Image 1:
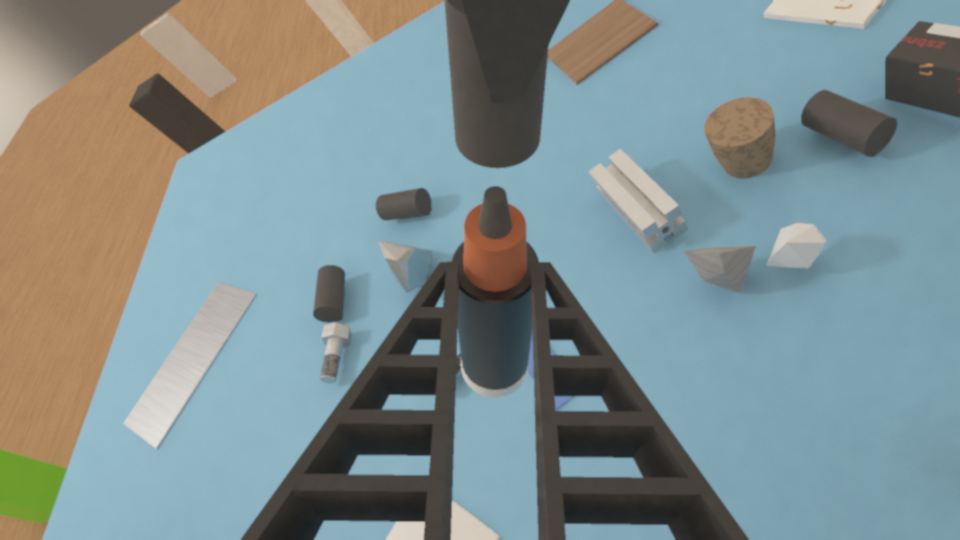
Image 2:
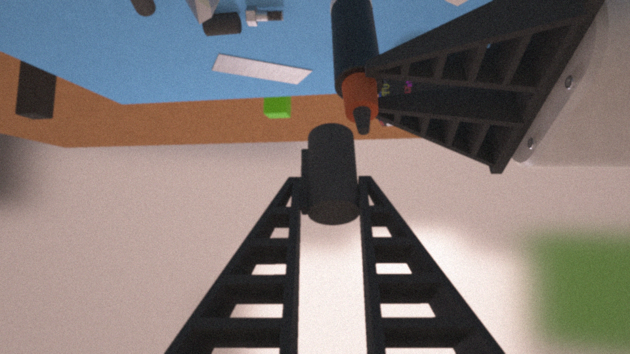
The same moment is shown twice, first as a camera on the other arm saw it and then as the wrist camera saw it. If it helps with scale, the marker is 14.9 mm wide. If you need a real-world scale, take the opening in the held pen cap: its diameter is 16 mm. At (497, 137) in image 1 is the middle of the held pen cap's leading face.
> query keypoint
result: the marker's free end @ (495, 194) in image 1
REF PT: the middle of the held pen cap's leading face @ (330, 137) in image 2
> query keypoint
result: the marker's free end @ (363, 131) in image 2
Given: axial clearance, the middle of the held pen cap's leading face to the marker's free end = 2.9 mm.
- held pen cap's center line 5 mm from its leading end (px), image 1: (497, 119)
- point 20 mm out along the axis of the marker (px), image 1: (495, 119)
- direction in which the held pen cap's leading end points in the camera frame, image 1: [0.02, 0.54, 0.84]
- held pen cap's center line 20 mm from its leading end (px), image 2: (332, 180)
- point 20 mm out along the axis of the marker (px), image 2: (368, 173)
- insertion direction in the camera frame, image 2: [-0.01, -0.83, 0.57]
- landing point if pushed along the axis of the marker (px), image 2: (330, 132)
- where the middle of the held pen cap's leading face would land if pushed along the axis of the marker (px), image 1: (497, 147)
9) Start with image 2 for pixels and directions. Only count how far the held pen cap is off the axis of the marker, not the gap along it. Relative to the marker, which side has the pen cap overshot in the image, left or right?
Left
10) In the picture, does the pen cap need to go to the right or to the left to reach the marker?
It needs to go to the right.
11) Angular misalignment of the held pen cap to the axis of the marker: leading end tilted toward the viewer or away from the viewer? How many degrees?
0 degrees
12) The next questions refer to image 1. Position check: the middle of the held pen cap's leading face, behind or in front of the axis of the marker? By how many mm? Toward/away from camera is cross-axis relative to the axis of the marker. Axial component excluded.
13 mm behind
